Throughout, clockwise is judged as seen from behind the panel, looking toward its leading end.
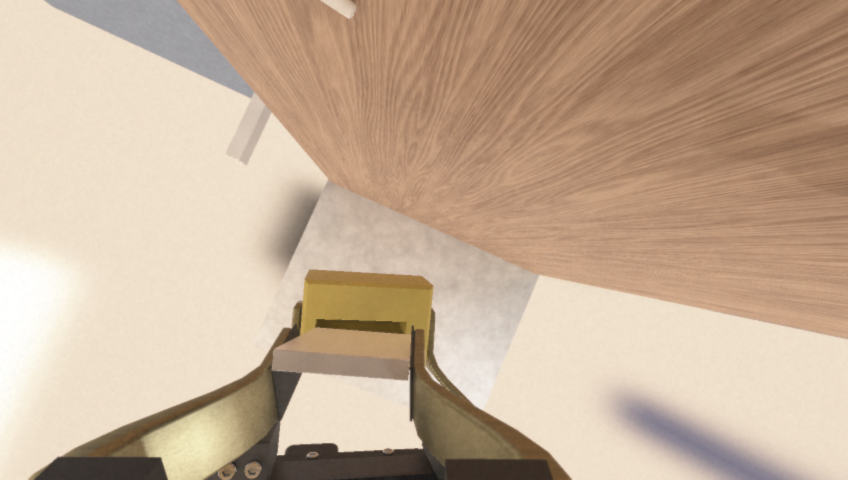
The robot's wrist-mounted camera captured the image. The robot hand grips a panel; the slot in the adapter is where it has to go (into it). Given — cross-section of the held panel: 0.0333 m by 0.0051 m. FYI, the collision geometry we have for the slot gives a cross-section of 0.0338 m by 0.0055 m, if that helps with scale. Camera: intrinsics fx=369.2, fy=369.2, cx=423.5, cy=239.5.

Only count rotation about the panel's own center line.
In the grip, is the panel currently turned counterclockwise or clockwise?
Clockwise
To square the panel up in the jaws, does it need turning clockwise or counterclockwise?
Counterclockwise
